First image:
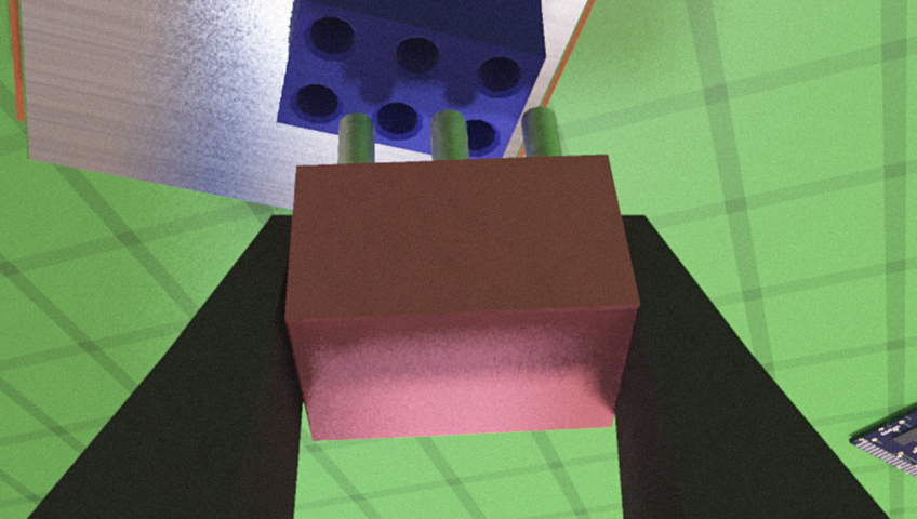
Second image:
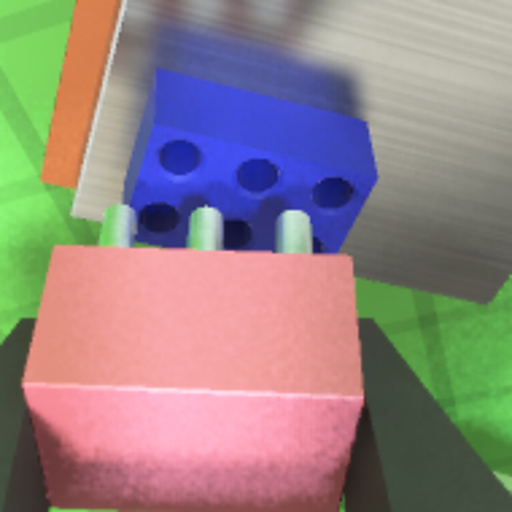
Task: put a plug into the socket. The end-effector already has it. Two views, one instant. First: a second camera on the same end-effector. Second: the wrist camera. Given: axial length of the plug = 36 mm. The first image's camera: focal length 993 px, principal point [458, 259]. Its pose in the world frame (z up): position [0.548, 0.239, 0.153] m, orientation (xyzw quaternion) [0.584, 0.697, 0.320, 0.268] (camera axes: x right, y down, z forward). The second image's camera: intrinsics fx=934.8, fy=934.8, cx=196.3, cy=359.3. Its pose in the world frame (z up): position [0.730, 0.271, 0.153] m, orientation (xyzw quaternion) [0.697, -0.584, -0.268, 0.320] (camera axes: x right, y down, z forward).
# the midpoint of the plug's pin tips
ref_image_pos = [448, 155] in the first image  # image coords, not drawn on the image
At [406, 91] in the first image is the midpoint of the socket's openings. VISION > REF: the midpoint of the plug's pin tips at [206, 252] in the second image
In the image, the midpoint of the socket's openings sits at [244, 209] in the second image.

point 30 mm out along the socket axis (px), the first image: [398, 248]
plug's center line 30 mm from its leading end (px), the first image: [460, 334]
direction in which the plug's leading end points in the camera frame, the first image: [-0.05, -0.77, 0.64]
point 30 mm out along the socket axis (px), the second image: [252, 357]
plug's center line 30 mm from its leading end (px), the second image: [195, 416]
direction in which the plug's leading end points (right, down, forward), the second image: [0.05, -0.75, 0.66]
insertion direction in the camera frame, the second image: [0.00, -0.76, 0.65]
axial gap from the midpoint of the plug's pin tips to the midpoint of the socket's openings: 11.6 mm
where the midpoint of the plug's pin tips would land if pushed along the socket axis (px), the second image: [205, 200]
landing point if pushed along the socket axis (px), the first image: [449, 100]

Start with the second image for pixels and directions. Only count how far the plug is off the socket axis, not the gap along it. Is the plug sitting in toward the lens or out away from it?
in

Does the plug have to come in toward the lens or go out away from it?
out

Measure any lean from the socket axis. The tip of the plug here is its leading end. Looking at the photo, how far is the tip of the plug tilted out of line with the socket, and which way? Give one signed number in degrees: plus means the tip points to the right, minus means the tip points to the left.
3.0°

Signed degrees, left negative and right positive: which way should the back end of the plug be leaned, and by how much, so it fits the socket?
+3.0°

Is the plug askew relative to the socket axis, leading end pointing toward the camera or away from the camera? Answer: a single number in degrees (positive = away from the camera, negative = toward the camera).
1.0

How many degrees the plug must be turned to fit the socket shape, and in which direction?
16.1° clockwise

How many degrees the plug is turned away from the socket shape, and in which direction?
16.1° counterclockwise
